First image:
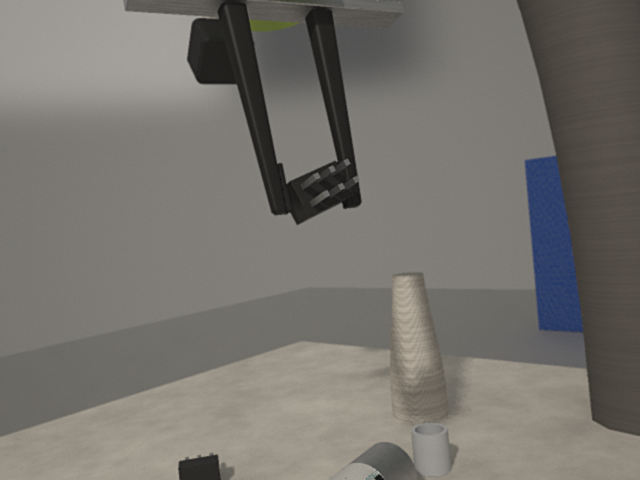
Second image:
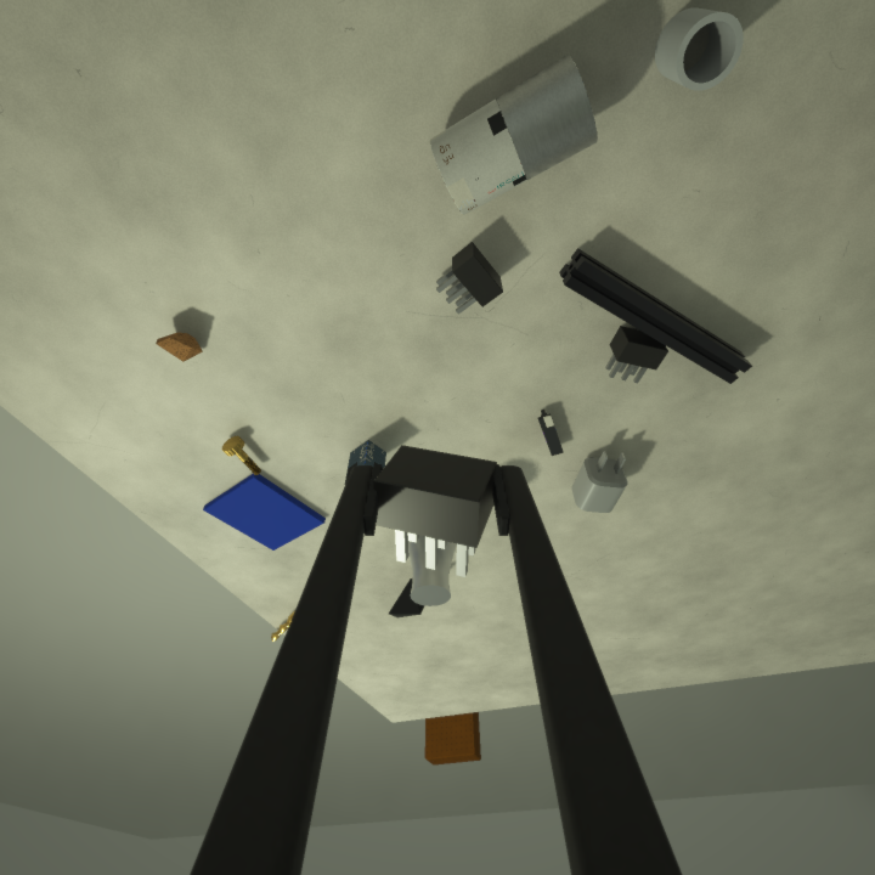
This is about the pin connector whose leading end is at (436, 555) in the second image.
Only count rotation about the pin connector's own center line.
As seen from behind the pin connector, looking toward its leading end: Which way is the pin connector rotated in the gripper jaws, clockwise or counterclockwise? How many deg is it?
clockwise, 19°

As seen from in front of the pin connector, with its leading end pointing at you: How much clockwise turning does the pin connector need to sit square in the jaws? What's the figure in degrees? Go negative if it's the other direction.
19

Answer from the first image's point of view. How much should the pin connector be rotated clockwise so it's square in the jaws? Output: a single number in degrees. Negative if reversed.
19
